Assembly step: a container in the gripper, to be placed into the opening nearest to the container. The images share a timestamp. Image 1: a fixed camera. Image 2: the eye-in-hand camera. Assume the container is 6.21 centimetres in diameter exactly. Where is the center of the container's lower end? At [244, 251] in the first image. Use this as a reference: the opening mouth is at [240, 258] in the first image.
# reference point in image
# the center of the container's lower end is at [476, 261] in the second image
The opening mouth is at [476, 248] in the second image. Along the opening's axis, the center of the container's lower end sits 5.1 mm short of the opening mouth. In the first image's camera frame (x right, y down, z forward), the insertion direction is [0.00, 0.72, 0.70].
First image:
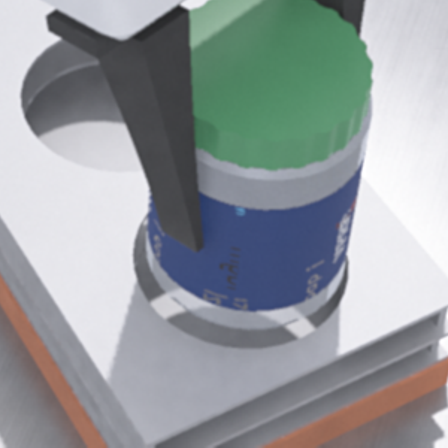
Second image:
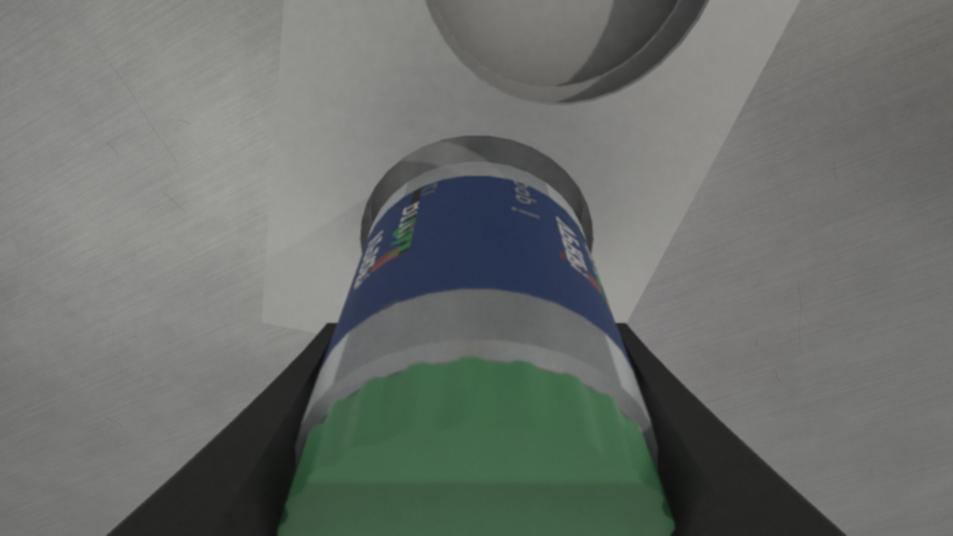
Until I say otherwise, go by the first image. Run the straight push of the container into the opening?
Yes. It's lined up and straight, so push it straight in.
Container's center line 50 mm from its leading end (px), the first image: [257, 145]
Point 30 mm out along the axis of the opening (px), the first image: [247, 197]
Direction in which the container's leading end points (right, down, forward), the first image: [0.00, 0.72, 0.70]
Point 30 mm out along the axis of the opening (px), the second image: [476, 310]
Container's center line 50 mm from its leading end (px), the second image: [476, 388]
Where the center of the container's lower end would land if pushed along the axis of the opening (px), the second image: [476, 252]
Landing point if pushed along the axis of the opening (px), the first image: [243, 261]
